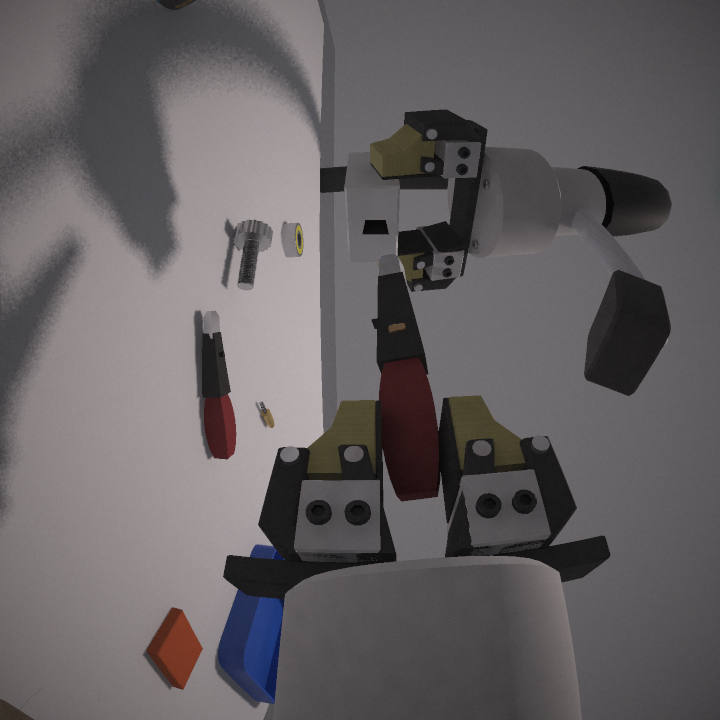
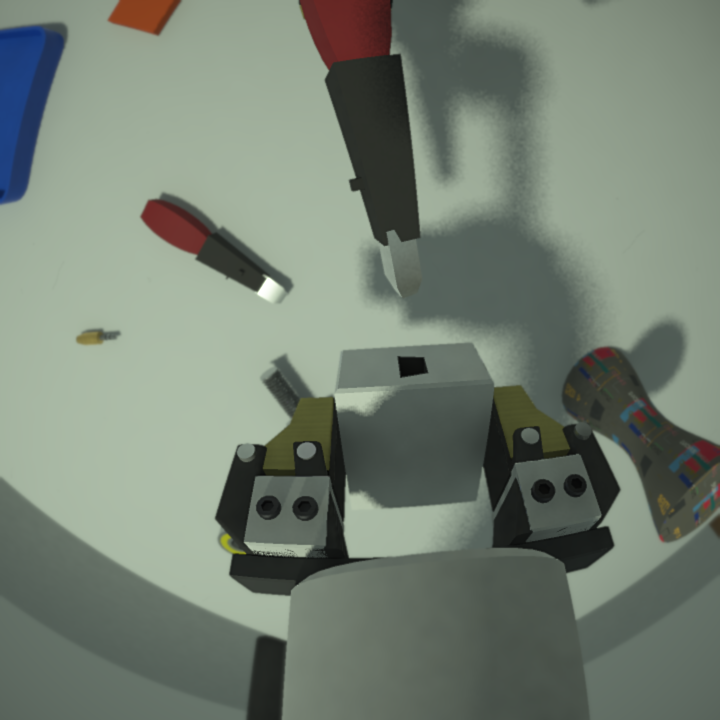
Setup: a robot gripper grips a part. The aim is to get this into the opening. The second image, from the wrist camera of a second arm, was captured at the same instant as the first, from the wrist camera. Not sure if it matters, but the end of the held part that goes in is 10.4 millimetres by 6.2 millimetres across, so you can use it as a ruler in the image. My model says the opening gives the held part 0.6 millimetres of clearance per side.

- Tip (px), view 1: (388, 258)
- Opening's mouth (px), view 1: (375, 227)
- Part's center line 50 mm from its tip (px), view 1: (403, 365)
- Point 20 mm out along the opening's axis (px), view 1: (376, 251)
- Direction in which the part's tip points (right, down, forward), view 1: [-0.05, -0.84, 0.54]
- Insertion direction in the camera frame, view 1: [0.02, -0.77, 0.64]
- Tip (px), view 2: (406, 291)
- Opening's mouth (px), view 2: (412, 365)
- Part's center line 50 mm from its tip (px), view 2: (360, 71)
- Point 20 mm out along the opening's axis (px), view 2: (410, 294)
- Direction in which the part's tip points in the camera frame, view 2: [0.21, 0.83, 0.51]
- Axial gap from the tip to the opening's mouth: 22.2 mm
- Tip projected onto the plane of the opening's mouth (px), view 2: (408, 375)
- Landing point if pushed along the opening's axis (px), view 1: (386, 229)
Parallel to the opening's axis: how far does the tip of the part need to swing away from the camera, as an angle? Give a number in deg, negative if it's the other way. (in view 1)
7.5
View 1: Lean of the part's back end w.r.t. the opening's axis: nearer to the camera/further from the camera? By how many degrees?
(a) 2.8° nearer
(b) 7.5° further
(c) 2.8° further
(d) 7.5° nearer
b
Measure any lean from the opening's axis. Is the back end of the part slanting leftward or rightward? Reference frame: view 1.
It slants rightward.
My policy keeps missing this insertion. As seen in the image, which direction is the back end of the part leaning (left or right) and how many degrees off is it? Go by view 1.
Right, 3.1 degrees
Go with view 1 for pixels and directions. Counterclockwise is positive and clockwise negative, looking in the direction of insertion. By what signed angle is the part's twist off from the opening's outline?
+12.2°
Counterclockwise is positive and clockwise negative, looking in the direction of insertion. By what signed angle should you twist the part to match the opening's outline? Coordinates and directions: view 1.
-12.2°
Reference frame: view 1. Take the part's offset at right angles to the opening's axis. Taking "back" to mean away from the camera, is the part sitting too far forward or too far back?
too far back
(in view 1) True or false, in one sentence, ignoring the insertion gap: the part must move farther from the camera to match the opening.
False, it must not move farther from the camera.
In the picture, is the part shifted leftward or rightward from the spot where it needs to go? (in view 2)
It's shifted leftward.
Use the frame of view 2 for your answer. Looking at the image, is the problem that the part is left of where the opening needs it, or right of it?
It's left of it.
